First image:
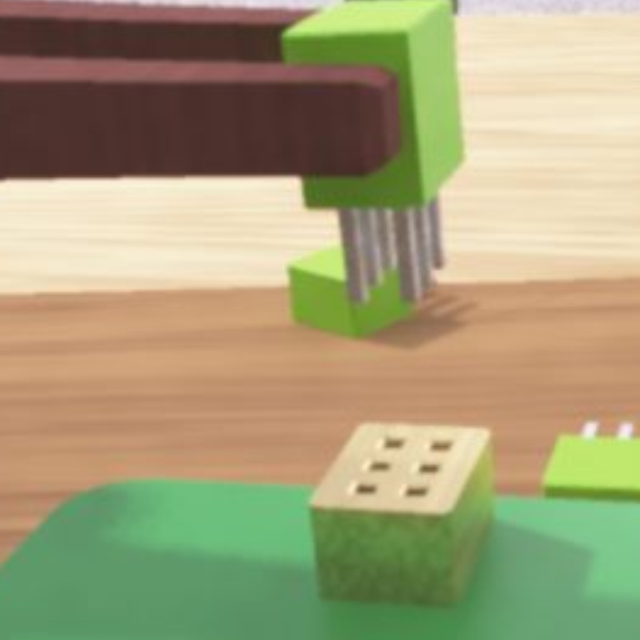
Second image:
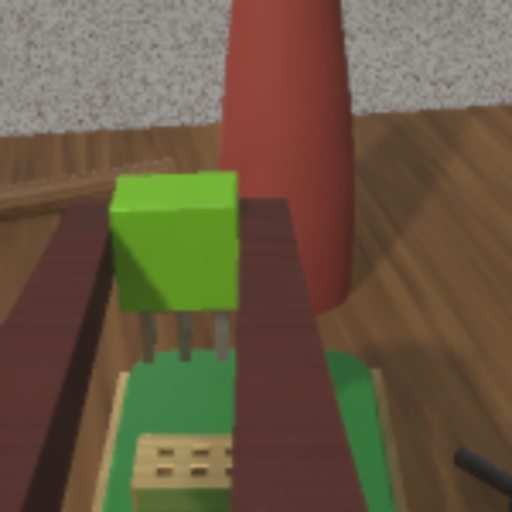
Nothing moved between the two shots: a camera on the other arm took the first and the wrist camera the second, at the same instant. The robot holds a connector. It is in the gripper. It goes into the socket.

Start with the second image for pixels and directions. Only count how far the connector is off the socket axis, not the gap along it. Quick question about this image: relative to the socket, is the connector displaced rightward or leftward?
It's displaced leftward.
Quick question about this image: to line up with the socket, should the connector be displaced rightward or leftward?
It should be displaced rightward.
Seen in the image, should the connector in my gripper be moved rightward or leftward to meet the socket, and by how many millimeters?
Rightward, 1 mm
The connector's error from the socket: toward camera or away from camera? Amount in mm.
Away from camera, 1 mm.
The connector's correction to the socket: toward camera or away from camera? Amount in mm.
Toward camera, 1 mm.
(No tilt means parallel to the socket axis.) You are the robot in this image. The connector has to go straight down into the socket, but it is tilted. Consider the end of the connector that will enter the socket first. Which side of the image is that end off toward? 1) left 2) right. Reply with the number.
2
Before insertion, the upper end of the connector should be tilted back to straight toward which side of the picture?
Right
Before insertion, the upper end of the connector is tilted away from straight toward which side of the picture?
Left
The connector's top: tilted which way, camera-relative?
Toward the camera.
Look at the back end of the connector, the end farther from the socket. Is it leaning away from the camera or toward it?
Toward it
